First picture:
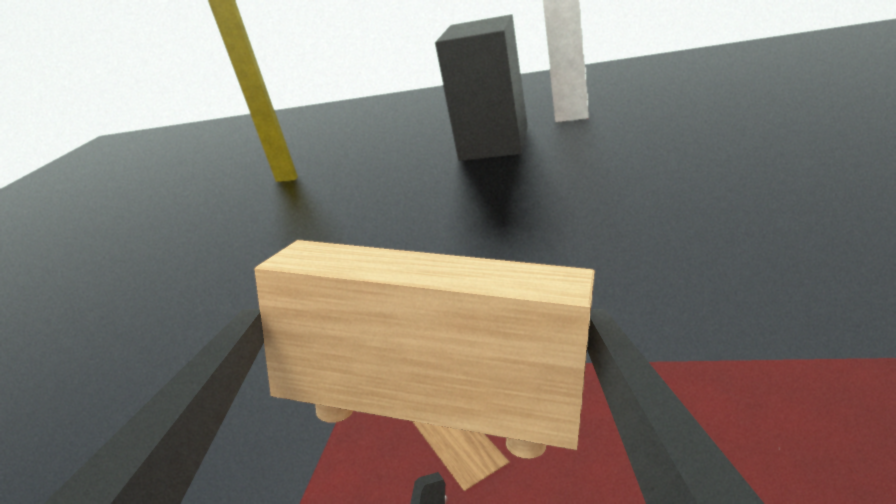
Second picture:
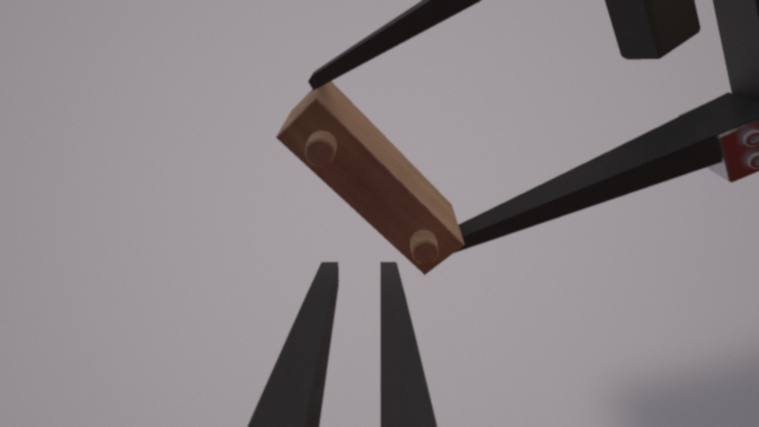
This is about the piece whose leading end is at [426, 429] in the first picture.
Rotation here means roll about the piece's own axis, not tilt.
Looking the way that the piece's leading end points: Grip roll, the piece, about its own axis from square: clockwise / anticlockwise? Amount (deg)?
clockwise, 16°

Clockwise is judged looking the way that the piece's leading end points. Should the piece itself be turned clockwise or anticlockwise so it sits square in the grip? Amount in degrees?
anticlockwise, 16°

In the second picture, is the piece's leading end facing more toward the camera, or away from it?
toward
